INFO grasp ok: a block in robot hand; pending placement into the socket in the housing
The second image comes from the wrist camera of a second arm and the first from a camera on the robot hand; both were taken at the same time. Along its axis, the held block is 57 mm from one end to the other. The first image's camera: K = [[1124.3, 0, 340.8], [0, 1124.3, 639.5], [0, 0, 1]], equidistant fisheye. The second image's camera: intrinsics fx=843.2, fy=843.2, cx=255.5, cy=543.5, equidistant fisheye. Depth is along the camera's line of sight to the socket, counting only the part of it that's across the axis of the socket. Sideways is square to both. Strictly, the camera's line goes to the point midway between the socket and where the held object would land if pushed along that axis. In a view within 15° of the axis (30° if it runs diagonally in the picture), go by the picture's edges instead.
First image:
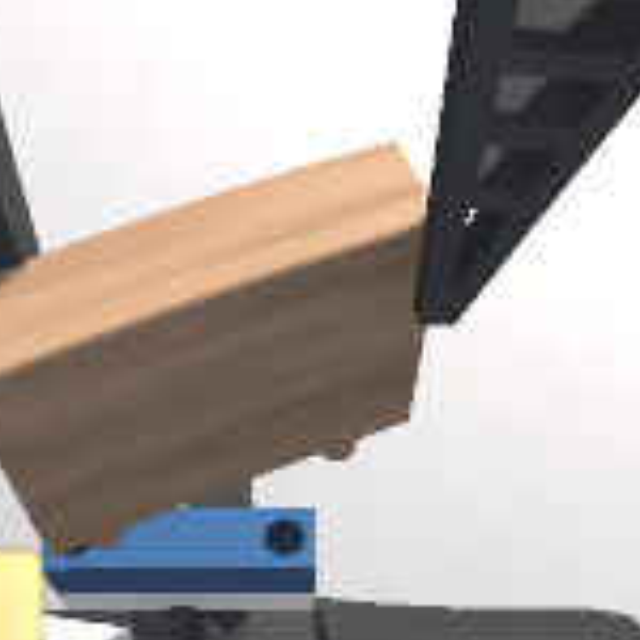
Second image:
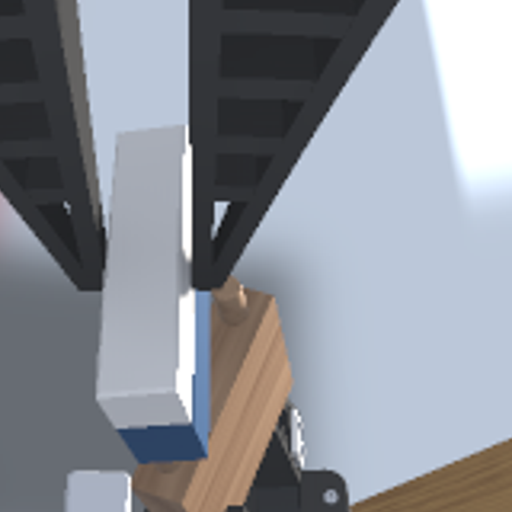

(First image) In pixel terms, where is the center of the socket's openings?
[177, 537]
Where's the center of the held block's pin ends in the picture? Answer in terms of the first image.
[221, 487]
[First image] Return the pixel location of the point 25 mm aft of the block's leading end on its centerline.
[209, 403]
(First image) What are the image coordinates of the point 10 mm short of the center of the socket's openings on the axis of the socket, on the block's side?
[170, 515]
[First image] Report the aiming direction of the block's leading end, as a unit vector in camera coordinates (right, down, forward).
[-0.03, 0.29, 0.96]
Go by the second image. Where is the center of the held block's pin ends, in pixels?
[191, 358]
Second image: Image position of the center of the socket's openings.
[176, 329]
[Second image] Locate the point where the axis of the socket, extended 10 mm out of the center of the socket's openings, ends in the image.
[187, 357]
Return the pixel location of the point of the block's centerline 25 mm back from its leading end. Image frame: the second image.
[213, 410]
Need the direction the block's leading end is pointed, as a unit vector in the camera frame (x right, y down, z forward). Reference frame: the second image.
[-0.14, -0.27, -0.95]
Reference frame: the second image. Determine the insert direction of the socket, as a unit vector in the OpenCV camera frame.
[-0.11, -0.27, -0.96]
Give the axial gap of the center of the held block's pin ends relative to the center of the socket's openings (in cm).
2.78
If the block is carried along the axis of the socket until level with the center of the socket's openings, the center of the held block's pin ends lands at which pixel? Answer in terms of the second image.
[161, 282]
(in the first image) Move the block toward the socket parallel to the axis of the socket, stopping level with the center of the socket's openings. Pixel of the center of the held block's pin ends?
[232, 553]
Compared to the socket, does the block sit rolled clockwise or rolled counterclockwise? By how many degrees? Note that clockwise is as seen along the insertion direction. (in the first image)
22.8° counterclockwise
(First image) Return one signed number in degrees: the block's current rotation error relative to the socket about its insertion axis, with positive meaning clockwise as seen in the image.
-22.8
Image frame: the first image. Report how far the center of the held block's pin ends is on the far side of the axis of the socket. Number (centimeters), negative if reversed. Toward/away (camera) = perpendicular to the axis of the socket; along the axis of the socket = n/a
-0.51
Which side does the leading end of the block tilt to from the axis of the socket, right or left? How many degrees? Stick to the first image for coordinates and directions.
0.4° left
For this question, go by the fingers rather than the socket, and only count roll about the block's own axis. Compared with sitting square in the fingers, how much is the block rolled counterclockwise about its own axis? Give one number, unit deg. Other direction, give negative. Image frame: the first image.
22.8
